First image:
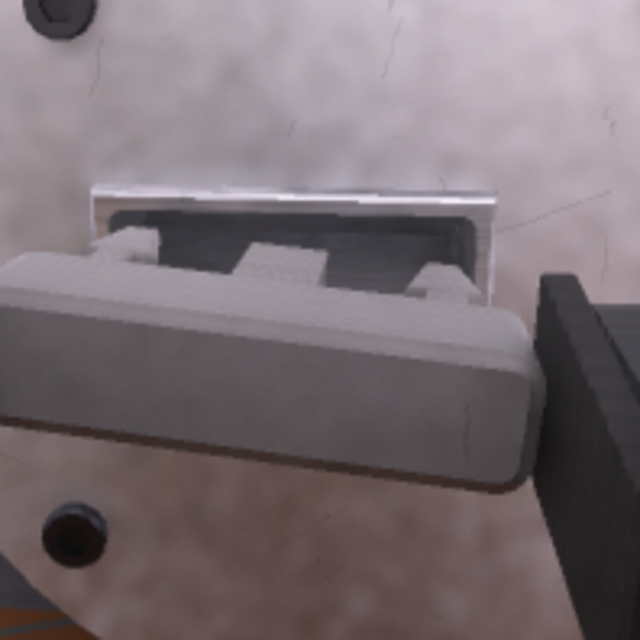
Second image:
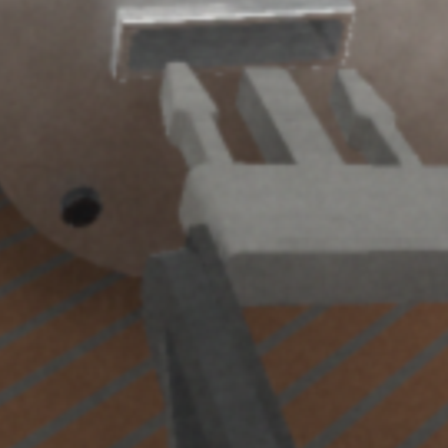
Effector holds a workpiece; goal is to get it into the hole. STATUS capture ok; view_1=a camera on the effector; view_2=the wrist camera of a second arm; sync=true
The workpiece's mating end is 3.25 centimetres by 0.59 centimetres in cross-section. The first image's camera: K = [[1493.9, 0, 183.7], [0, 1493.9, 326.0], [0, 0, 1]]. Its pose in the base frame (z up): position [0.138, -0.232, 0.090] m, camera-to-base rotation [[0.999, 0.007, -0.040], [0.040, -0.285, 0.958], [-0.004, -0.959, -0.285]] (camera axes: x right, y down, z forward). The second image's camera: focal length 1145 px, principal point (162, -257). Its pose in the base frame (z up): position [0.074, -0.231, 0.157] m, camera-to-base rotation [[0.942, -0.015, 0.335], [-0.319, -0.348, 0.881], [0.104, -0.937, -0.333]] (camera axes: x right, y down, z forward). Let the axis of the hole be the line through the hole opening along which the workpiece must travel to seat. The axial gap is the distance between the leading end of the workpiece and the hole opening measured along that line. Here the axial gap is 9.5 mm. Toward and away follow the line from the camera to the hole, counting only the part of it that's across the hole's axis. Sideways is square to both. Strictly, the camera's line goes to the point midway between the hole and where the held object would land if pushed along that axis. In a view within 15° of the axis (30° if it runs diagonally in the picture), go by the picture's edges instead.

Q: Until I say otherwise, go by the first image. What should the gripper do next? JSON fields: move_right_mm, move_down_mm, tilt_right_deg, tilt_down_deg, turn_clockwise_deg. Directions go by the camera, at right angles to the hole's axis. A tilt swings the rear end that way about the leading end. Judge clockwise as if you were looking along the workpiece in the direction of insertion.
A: {"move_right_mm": -0.3, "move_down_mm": -0.1, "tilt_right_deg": 2, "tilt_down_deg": 5, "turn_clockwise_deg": -5}
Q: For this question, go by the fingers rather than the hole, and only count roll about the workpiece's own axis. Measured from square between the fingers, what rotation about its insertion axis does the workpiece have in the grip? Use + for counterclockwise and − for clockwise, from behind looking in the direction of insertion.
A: -6.1°
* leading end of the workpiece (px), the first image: (286, 279)
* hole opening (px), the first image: (289, 252)
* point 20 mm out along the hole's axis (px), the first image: (276, 311)
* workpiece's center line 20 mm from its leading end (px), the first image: (265, 326)
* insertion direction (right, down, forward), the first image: [0.12, -0.28, 0.95]
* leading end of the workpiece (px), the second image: (259, 84)
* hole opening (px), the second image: (238, 44)
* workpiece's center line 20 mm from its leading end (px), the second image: (307, 168)
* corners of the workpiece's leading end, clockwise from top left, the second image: (166, 62), (356, 69), (347, 104), (159, 99)
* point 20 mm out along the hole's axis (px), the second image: (282, 130)
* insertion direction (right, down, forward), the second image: [-0.25, -0.35, 0.90]
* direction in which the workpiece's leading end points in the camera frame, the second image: [-0.23, -0.27, 0.94]
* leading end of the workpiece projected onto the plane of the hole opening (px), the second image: (239, 45)
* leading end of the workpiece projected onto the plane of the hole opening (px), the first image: (292, 253)
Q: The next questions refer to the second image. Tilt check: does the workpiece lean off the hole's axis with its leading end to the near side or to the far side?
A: far side
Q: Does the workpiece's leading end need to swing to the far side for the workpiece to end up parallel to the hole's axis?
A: no
